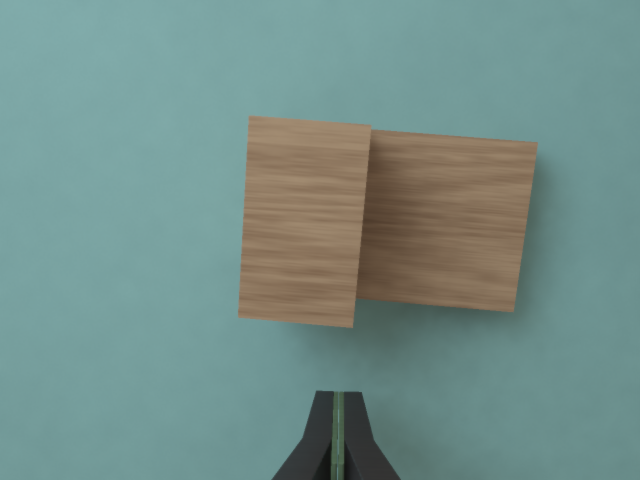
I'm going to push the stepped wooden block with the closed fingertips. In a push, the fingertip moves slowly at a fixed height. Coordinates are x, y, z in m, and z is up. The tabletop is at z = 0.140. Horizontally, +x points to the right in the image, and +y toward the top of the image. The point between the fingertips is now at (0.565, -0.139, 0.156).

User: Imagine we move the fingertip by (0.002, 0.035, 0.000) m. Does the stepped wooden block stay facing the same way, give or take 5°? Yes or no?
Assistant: Yes

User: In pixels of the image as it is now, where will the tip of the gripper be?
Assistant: (348, 290)

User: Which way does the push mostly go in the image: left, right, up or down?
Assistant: up

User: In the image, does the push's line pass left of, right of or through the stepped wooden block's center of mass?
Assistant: Through it

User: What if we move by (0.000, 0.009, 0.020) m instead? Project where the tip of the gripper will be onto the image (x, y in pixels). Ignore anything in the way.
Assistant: (338, 417)
